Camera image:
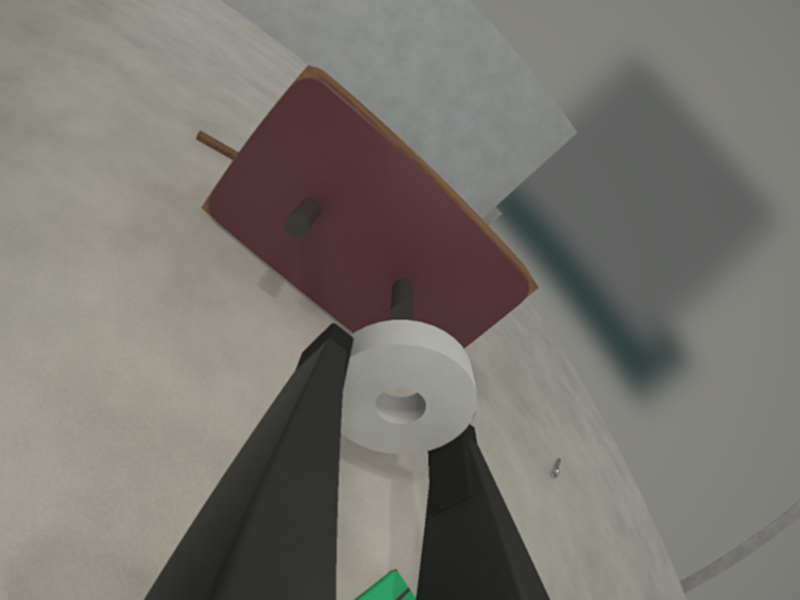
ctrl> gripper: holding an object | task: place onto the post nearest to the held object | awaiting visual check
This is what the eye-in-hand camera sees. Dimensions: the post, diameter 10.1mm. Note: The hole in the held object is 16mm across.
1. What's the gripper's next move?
It's lined up and straight, so push it straight on.
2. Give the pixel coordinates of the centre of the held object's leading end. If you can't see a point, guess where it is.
(401, 379)
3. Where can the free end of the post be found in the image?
(402, 314)
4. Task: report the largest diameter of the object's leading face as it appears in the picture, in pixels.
141
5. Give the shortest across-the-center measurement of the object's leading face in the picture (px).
107
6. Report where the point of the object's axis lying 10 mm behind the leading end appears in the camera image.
(400, 400)
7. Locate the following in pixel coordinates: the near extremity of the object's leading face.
(402, 319)
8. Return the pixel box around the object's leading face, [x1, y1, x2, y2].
[330, 320, 471, 426]
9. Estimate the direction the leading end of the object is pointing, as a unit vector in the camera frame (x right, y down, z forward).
[0.02, -0.48, 0.87]
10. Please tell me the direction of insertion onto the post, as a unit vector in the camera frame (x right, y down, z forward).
[0.02, -0.48, 0.88]
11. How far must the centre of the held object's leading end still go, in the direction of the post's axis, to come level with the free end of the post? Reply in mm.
41 mm
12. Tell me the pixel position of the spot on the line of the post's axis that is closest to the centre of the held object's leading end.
(400, 377)
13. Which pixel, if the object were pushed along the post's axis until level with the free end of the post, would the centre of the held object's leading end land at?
(402, 316)
